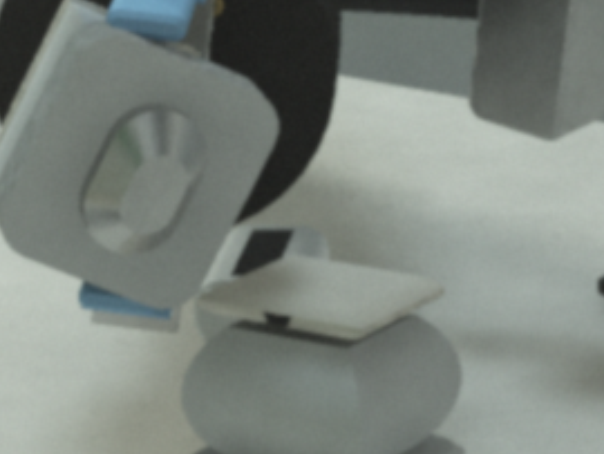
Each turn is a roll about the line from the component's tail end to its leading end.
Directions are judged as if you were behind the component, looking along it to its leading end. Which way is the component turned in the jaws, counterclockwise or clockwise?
counterclockwise

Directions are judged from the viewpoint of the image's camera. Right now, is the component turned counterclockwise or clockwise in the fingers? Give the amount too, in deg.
21 degrees clockwise

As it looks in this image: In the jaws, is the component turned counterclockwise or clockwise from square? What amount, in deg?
21 degrees clockwise

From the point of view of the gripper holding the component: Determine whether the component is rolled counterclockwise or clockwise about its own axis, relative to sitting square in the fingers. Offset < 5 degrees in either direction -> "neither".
counterclockwise
